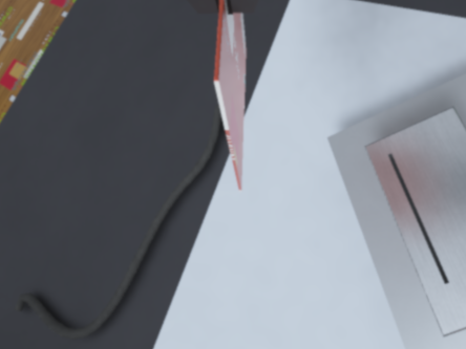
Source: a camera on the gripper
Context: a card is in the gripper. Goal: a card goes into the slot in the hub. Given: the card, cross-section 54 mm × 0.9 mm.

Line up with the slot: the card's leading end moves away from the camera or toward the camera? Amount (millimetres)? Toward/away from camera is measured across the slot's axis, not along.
toward, 52.8 mm

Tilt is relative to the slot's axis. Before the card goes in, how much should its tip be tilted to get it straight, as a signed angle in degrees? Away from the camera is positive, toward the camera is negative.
-18°

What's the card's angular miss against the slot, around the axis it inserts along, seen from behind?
16 degrees clockwise

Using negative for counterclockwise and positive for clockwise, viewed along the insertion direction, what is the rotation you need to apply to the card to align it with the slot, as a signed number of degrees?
-16°

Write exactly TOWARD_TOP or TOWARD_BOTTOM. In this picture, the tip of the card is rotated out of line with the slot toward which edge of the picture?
TOWARD_BOTTOM

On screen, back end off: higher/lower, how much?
Higher, 17°

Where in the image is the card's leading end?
(242, 114)

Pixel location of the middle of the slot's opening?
(416, 213)

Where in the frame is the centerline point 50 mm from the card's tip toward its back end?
(234, 48)

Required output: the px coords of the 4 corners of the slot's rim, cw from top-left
(388, 155), (391, 153), (448, 281), (444, 283)

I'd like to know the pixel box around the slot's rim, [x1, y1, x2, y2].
[388, 153, 448, 283]

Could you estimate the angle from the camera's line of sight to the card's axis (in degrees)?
22°

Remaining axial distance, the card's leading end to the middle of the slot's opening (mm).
Unclear when looking along the axis: roughly 66 to 92 mm. A side view would help.

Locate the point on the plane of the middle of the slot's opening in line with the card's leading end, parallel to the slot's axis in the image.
(317, 157)

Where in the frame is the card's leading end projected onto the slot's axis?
(369, 186)
